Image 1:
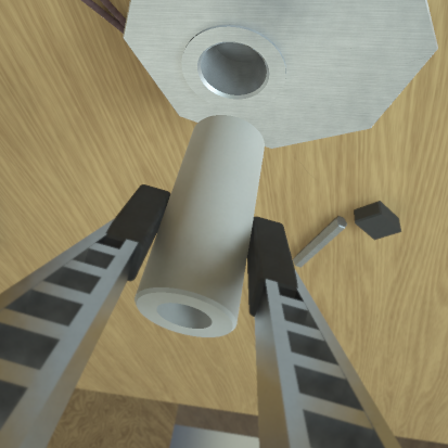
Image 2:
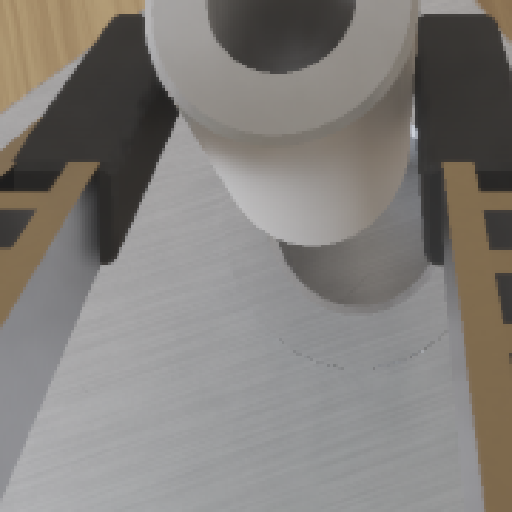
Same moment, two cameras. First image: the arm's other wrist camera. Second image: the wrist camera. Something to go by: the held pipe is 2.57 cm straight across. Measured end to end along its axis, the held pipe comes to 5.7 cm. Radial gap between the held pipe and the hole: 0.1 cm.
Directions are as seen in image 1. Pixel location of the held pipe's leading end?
(228, 141)

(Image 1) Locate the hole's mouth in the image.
(232, 71)

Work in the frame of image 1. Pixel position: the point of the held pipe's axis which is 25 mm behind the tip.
(212, 203)

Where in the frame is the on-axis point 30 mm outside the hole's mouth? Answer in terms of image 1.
(219, 123)

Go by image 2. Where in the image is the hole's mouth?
(358, 205)

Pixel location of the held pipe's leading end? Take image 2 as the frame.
(315, 138)

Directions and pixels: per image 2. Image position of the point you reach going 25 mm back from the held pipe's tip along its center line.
(303, 88)

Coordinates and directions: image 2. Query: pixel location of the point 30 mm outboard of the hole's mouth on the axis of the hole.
(348, 168)

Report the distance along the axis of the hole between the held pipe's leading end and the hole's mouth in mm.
34.4 mm

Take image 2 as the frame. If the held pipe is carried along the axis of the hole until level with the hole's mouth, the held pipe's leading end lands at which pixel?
(332, 185)

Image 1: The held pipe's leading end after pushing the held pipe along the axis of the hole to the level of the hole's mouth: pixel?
(241, 79)

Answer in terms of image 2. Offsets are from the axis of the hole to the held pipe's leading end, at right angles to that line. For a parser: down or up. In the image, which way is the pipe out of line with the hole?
up

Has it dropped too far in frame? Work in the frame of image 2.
No

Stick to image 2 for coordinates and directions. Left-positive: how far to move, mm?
-4.3 mm

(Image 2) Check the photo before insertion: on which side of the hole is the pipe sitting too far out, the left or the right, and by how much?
The left, 4.3 mm

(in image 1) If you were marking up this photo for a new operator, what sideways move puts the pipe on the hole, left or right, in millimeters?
Left, 4.2 mm
